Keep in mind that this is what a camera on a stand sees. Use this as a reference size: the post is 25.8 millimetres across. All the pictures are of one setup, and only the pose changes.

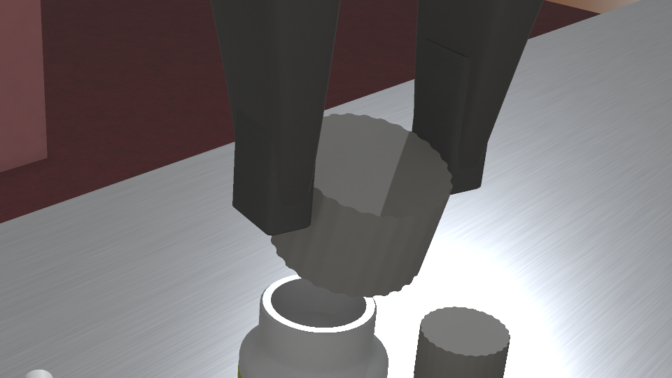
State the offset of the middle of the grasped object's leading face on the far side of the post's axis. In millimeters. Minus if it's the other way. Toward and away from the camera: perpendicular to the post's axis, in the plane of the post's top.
-5.8
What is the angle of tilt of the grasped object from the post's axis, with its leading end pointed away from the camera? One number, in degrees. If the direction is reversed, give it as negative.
13
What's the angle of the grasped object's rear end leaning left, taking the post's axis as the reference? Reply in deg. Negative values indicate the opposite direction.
-10
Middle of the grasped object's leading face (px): (346, 241)

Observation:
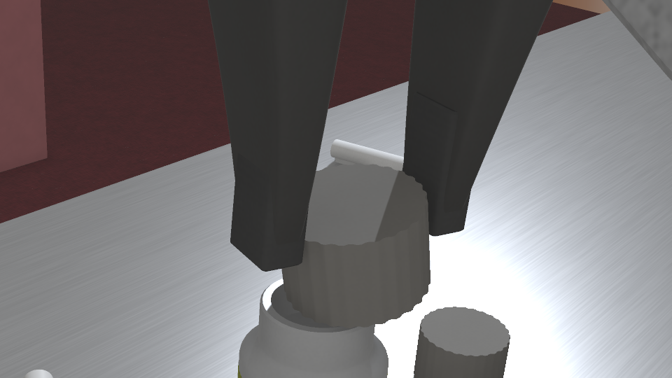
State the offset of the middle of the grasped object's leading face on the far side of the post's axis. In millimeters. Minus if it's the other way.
4.3
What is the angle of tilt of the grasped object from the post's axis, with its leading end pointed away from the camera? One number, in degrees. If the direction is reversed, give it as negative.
7
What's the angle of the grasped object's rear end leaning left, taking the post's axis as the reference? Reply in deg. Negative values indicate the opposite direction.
9
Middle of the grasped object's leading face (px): (357, 281)

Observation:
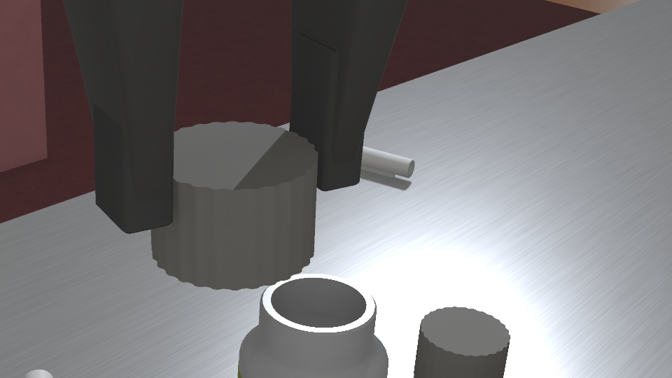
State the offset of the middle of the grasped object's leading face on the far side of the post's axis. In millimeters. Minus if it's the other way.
-11.0
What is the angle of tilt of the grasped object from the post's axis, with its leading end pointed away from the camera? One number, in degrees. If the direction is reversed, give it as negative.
1
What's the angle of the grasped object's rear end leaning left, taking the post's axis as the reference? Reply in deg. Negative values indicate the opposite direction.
2
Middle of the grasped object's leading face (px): (233, 247)

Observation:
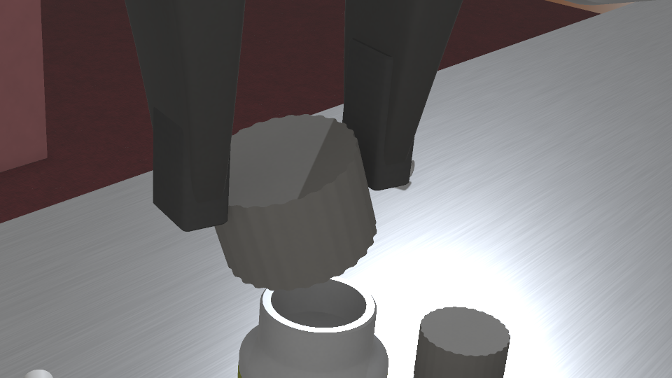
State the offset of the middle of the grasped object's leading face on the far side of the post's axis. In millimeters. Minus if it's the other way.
-2.2
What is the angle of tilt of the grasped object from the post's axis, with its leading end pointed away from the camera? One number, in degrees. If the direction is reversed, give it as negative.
11
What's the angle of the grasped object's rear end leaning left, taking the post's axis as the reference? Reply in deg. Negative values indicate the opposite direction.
16
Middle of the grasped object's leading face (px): (301, 239)

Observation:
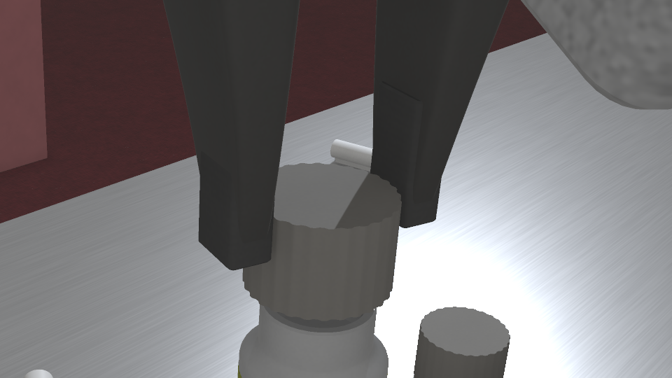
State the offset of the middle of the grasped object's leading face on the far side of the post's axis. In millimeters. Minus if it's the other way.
-0.6
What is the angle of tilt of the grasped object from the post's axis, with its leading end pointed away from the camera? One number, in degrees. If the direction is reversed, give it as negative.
0
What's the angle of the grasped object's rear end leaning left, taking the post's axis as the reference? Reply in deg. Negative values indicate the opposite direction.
1
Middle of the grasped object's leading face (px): (317, 280)

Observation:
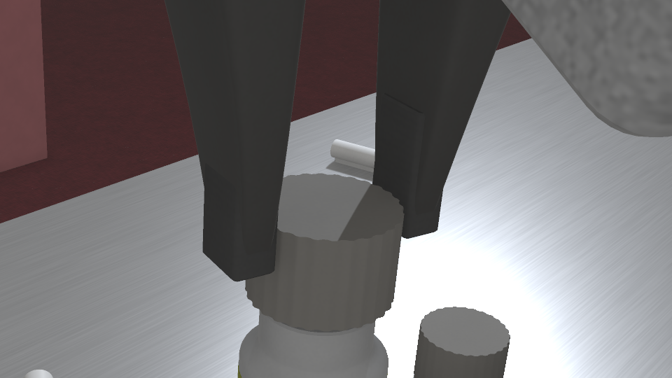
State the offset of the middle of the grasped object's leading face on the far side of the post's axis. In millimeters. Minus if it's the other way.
0.0
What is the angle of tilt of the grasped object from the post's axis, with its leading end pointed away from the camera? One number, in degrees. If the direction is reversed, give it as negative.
0
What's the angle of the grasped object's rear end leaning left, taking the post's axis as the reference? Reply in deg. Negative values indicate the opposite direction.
0
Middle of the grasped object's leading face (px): (319, 290)

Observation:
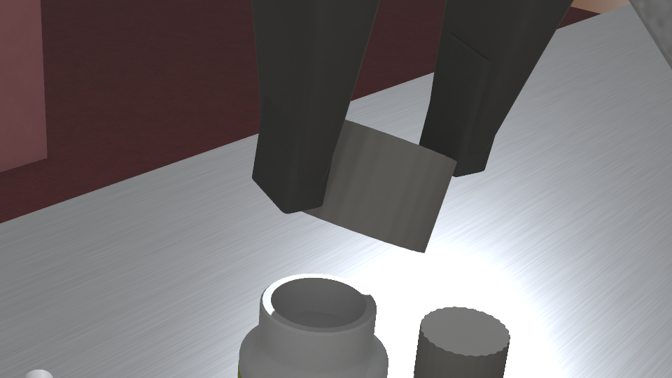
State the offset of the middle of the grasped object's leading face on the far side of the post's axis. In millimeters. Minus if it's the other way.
5.0
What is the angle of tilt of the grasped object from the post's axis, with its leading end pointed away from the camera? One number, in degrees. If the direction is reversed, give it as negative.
-24
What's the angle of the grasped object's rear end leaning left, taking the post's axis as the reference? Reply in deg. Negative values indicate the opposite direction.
-14
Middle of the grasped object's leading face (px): (353, 227)

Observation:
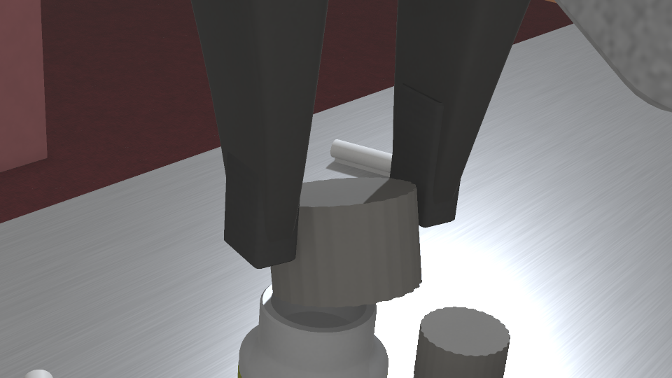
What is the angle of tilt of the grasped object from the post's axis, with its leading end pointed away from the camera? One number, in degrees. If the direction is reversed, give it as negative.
-14
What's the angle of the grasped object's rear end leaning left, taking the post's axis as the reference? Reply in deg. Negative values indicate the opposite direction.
9
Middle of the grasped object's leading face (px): (347, 284)
